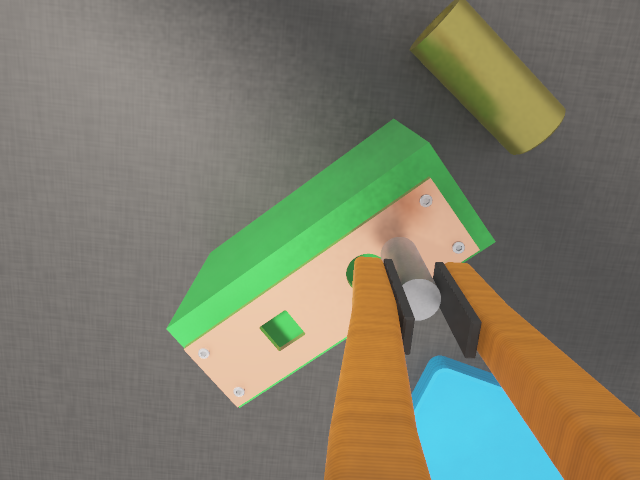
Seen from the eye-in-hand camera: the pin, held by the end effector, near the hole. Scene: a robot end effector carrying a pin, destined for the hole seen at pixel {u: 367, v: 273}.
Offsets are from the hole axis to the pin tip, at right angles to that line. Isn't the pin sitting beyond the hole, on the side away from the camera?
No
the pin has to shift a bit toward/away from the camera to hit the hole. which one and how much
away, 8 mm
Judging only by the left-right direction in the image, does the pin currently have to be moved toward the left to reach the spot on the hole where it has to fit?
Yes
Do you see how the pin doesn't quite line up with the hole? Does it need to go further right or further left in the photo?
It needs to go further left.
